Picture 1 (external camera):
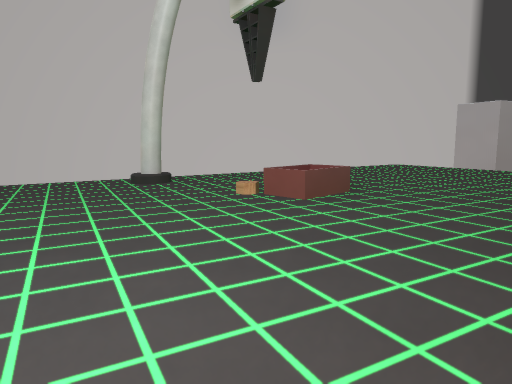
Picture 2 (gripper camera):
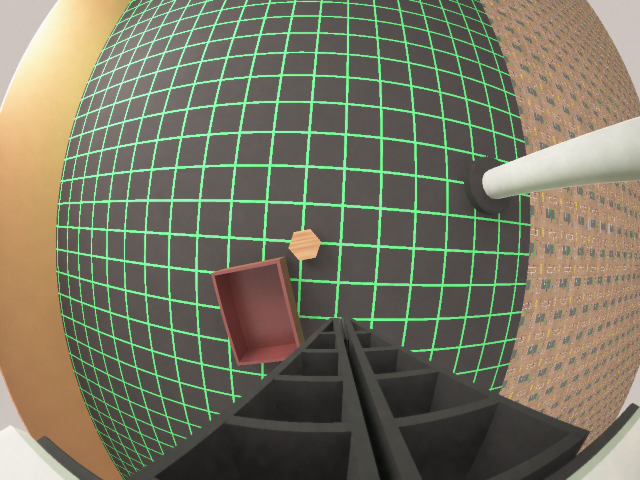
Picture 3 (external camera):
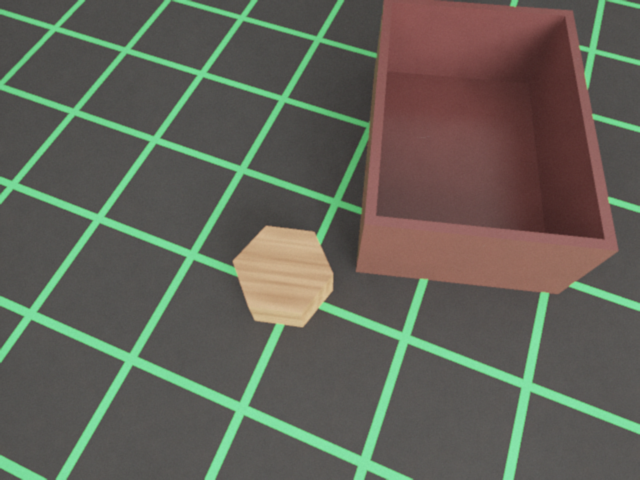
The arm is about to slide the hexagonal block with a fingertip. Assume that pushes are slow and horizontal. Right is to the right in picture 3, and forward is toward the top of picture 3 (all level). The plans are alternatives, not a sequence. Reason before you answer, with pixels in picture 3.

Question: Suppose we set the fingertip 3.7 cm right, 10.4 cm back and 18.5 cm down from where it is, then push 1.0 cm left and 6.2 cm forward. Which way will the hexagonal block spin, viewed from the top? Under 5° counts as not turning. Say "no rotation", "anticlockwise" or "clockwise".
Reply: Center of mass: [284, 276]
Path: [333, 412] to [307, 257]
Looking along the push, its line passes 1.1 cm right of the center of mass.
Pushing on the right turns it counterclockwise.
Answer: anticlockwise

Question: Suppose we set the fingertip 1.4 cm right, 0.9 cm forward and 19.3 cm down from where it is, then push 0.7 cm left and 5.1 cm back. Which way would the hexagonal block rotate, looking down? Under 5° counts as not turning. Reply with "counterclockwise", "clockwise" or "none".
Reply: Center of mass: [284, 276]
Path: [282, 170] to [262, 265]
Looking along the push, its line passes 1.1 cm right of the center of mass.
Pushing on the right turns it counterclockwise.
Answer: counterclockwise

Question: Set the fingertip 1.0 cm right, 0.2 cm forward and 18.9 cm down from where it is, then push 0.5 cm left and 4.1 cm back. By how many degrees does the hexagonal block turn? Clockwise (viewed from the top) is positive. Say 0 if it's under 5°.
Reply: Center of mass: [284, 276]
Path: [274, 176] to [259, 253]
Looking along the push, its line passes 1.3 cm right of the center of mass.
Pushing on the right turns it counterclockwise.
Answer: -18

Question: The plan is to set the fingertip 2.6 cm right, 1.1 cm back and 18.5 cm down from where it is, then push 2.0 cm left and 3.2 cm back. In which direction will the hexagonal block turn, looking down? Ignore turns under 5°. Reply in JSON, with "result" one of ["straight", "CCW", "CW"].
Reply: Center of mass: [284, 276]
Path: [304, 195] to [256, 259]
Looking along the push, its line passes 1.4 cm right of the center of mass.
Pushing on the right turns it counterclockwise.
Answer: {"result": "CCW"}

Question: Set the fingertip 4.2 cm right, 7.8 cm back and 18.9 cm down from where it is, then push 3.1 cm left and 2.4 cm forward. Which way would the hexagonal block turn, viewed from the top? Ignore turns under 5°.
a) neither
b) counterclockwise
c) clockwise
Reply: Center of mass: [284, 276]
Path: [344, 343] to [270, 286]
Looking along the push, its line passes 0.7 cm left of the center of mass.
Pushing on the left turns it clockwise.
Answer: c

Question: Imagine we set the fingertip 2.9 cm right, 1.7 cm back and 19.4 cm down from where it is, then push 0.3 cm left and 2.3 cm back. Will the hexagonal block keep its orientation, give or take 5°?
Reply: Center of mass: [284, 276]
Path: [312, 215] to [304, 259]
Looking along the push, its line passes 0.7 cm left of the center of mass.
Pushing on the left turns it clockwise.
Answer: No

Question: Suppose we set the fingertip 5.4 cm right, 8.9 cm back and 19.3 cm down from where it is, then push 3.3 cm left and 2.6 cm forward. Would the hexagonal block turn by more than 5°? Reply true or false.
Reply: Center of mass: [284, 276]
Path: [375, 374] to [294, 312]
Looking along the push, its line passes 0.8 cm left of the center of mass.
Pushing on the left turns it clockwise.
Answer: true
